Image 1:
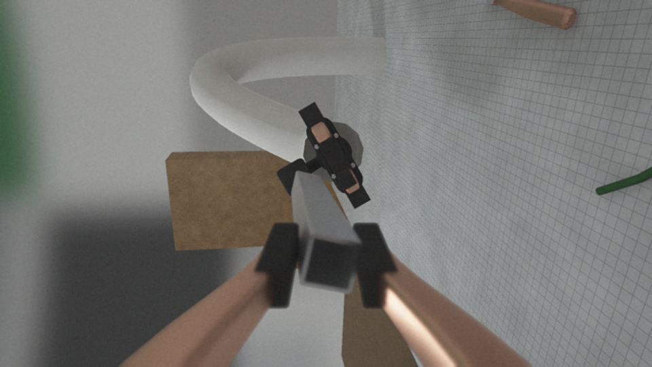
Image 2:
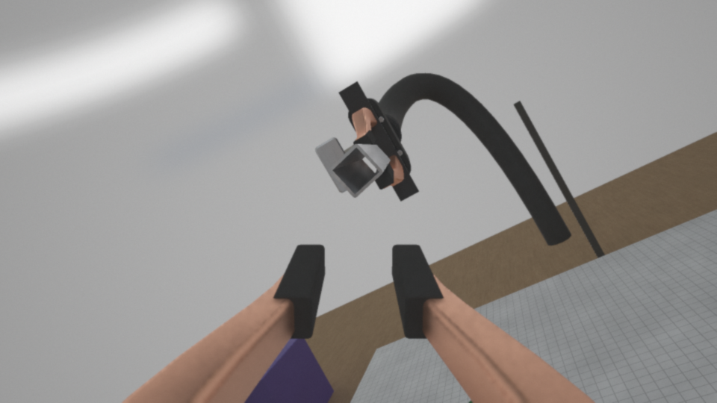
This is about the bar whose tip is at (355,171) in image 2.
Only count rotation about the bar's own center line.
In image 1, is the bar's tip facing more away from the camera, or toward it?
Away

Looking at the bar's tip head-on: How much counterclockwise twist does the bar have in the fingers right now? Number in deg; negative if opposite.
13

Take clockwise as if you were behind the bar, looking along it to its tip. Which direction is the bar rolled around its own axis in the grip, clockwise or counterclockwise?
Clockwise

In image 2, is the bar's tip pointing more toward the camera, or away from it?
Toward

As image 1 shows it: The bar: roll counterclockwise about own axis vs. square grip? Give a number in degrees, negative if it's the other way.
-13
